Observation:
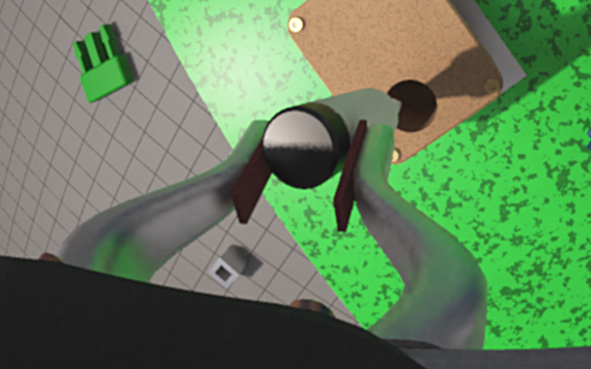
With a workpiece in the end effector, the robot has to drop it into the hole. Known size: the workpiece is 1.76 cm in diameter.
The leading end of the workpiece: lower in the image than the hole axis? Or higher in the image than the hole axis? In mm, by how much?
1.8 mm higher

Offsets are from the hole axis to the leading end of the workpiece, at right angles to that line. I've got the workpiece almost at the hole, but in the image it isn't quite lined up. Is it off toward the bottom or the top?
top

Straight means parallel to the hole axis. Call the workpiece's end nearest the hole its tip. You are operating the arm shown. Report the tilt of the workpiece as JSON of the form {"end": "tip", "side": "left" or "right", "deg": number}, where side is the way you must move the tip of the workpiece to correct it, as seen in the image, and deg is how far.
{"end": "tip", "side": "left", "deg": 6}

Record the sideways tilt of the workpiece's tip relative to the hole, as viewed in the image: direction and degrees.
Right, 6°

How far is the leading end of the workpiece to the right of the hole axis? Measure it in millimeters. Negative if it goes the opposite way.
-3.8

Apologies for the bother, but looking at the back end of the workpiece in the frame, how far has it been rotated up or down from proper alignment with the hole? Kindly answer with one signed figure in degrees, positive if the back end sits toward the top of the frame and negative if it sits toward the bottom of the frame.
+5°

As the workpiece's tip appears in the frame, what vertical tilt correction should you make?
Tip tilted up
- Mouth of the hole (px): (410, 106)
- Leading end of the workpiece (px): (399, 103)
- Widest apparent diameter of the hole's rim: 54 px
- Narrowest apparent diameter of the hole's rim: 53 px
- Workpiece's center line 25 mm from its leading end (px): (382, 111)

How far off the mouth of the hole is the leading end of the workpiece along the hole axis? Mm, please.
Unclear from nearly end-on: about 0 to 12 mm. A look from the side would help.
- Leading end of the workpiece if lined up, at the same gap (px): (409, 108)
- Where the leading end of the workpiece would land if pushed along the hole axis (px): (400, 101)
